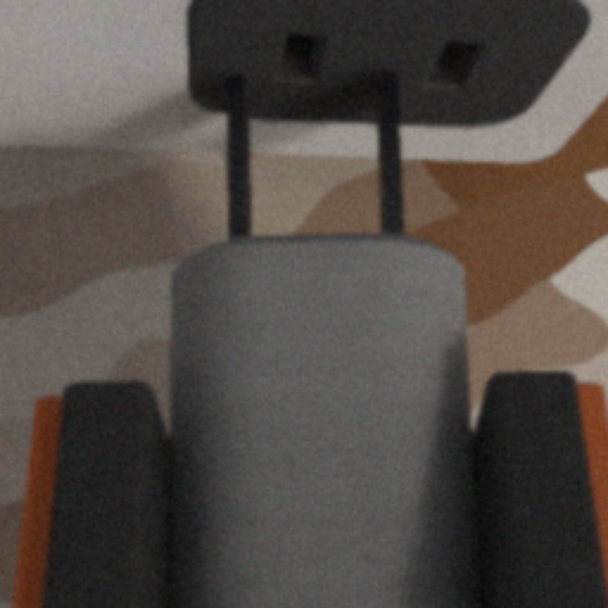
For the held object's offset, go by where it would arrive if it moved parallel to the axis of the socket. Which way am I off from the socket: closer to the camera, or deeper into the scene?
Deeper into the scene.
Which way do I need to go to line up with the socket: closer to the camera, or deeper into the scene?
Closer to the camera.
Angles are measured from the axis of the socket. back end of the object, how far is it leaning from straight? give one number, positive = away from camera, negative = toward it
-7°
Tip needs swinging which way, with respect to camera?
Toward the camera.
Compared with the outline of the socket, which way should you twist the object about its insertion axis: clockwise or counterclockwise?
Twist it clockwise.
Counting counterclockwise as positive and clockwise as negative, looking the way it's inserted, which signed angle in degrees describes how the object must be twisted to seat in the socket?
-7°
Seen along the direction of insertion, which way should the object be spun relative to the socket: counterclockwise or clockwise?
It should be spun clockwise.
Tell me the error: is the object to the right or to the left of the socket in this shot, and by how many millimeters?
To the left, 5.4 millimeters
